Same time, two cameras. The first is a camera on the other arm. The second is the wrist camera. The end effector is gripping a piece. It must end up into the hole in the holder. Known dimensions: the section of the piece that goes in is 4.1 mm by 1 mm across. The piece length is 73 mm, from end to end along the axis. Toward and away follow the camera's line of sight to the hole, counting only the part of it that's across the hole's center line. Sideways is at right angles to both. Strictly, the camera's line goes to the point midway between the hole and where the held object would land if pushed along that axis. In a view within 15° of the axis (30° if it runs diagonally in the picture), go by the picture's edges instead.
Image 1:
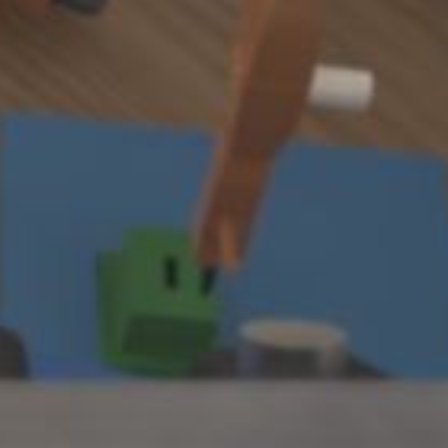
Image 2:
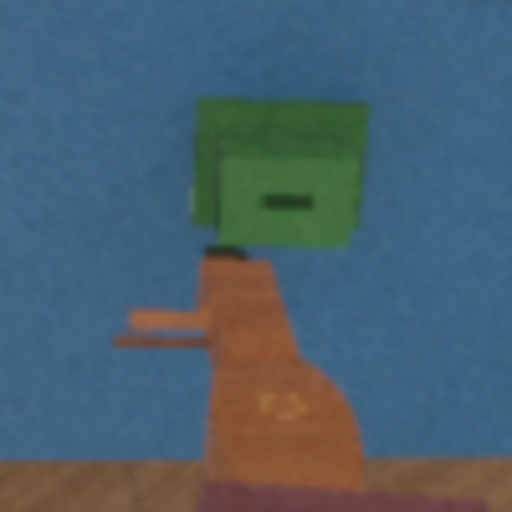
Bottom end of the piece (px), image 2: [223, 249]

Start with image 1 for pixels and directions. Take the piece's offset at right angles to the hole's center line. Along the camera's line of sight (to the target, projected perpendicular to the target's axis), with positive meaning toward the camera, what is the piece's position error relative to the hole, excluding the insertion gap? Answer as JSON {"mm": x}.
{"mm": 5.7}

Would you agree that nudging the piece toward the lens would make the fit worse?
Yes
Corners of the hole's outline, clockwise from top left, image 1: [164, 255], [178, 256], [180, 289], [166, 287]

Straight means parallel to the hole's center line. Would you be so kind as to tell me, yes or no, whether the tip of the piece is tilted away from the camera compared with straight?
No

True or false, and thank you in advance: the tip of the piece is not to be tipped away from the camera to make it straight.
False
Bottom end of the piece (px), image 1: [203, 287]
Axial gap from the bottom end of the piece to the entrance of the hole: 5.6 mm
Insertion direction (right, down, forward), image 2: [-0.19, -0.53, 0.82]
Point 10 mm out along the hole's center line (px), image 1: [190, 213]
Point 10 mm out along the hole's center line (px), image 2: [297, 255]
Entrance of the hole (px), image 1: [172, 272]
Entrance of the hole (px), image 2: [287, 203]

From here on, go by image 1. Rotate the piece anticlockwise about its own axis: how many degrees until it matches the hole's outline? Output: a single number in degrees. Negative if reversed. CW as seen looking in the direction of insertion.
2.9
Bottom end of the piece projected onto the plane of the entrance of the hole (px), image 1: [192, 319]
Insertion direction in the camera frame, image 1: [-0.06, 0.66, 0.75]
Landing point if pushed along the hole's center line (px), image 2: [219, 220]
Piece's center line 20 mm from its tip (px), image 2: [256, 364]

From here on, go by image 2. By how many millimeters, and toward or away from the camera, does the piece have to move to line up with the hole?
0.7 mm toward the camera.

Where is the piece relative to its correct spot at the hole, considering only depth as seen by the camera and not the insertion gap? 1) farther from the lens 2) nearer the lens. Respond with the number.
1
